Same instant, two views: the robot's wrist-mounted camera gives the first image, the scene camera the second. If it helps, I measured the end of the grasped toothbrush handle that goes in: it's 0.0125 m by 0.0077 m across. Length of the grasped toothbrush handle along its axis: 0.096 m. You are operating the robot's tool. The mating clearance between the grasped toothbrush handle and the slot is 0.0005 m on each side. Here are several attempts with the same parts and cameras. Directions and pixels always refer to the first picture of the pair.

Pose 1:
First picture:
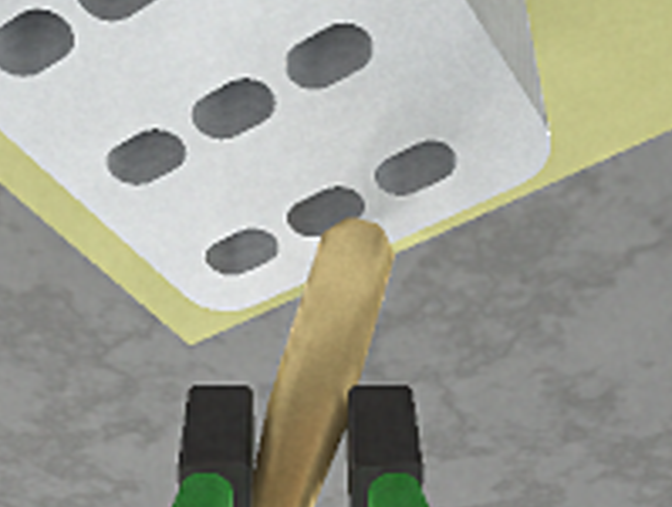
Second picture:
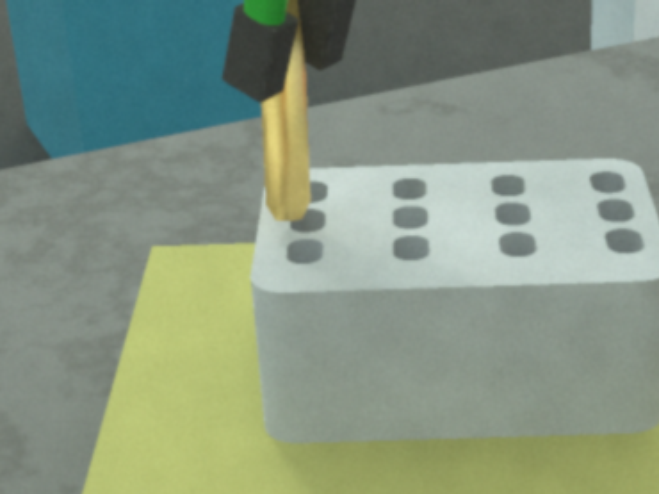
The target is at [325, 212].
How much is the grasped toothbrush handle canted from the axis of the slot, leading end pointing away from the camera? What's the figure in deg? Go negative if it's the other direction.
-9
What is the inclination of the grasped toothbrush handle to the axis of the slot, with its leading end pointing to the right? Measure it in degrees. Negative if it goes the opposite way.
+16

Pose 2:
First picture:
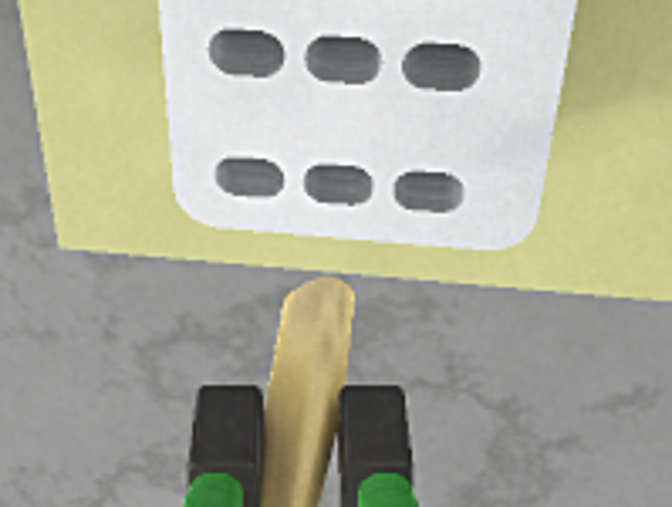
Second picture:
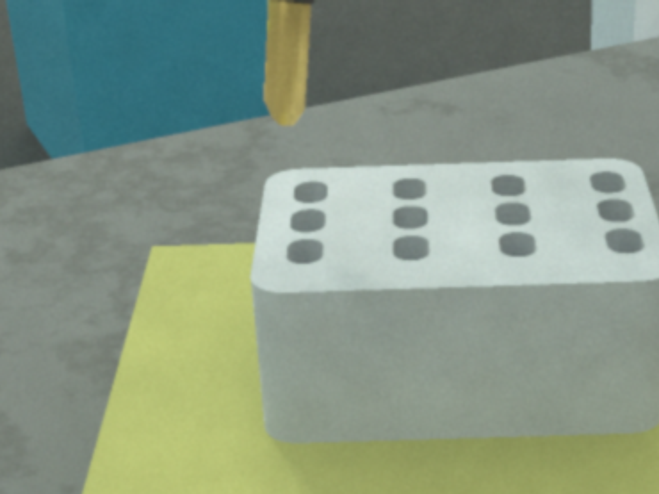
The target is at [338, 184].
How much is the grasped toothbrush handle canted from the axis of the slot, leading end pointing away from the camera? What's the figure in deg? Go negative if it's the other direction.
+7
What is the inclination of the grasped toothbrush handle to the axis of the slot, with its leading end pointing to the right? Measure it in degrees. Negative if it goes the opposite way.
-1
